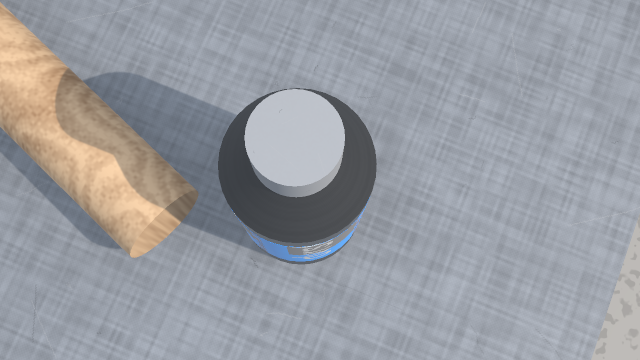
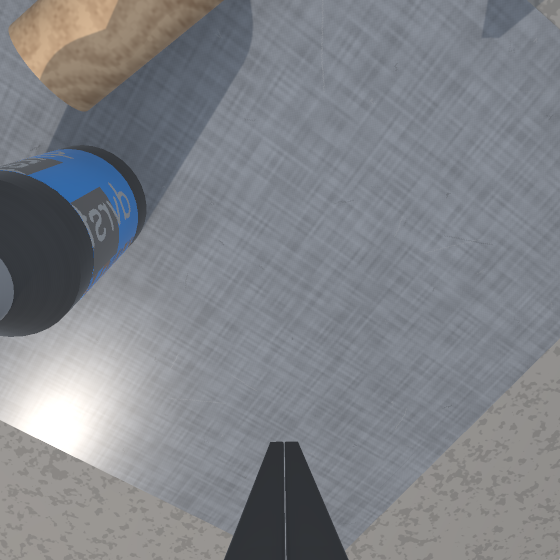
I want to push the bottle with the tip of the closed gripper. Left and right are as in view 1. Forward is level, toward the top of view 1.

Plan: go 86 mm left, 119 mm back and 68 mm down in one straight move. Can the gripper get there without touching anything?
Yes
